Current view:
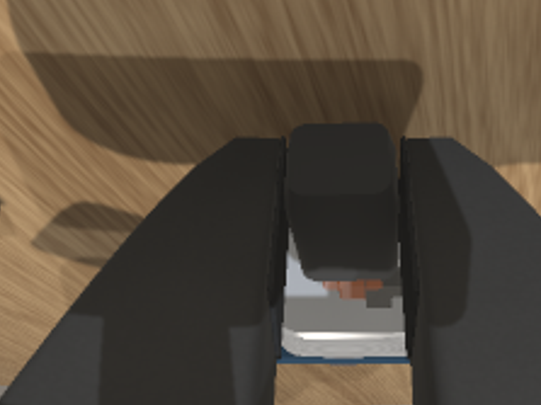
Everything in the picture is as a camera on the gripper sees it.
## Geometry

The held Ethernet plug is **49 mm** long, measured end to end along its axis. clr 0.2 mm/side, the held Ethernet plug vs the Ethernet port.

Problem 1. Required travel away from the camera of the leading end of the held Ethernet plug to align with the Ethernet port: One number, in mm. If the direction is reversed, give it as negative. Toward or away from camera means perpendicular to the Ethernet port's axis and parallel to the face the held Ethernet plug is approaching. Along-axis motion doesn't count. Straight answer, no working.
1

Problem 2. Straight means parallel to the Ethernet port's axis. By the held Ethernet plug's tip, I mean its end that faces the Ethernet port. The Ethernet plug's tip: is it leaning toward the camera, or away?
toward

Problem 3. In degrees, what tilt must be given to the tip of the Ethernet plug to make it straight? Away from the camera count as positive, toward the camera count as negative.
+4°

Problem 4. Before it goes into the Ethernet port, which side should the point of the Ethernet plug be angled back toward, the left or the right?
It should be angled back toward the left.

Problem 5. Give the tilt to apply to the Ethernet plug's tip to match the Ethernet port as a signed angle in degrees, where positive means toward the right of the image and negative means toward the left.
-3°

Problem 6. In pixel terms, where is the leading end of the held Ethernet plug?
(353, 275)

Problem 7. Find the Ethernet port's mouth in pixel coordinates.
(378, 282)

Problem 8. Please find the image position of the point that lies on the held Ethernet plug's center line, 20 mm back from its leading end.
(348, 235)

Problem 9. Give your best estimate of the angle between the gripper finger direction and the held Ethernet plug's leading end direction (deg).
74 deg

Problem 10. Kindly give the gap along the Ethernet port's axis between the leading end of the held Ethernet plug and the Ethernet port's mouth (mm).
8 mm

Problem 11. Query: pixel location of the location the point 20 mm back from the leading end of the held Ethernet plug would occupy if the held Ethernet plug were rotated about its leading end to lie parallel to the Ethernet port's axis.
(354, 243)

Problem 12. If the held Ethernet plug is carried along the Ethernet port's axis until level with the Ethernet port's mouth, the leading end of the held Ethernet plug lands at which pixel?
(352, 286)
